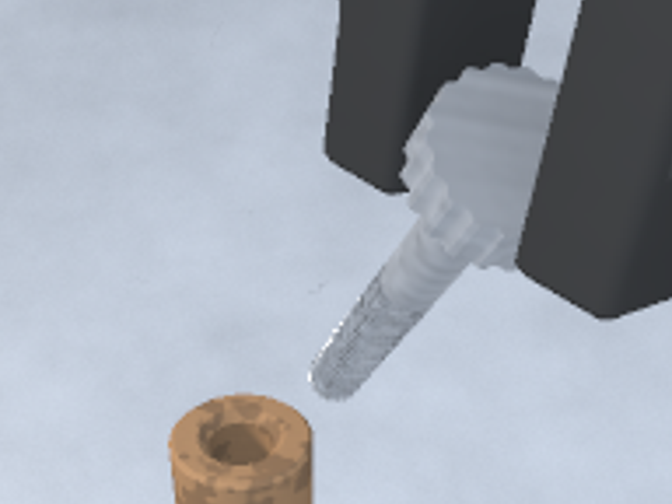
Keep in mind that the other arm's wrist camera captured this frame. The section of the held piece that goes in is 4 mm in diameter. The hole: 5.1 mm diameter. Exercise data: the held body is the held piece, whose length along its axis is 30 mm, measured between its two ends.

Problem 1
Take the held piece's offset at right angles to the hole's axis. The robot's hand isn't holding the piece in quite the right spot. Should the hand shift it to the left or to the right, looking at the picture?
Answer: It should shift it to the left.
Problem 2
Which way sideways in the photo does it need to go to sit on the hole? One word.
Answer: left
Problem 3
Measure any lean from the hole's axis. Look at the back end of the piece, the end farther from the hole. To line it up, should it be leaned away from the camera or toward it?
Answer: Away
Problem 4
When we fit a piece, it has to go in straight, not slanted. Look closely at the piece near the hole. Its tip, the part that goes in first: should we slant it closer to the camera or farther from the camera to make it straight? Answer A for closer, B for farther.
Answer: A
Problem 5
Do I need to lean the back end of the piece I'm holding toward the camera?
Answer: No.
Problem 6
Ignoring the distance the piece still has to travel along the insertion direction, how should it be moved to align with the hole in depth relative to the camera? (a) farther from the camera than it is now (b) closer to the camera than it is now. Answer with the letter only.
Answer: b
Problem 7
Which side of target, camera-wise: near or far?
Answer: Far.
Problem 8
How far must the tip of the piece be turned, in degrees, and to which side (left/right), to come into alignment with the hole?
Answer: 15 degrees, right
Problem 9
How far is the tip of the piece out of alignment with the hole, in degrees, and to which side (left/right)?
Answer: 15 degrees, left
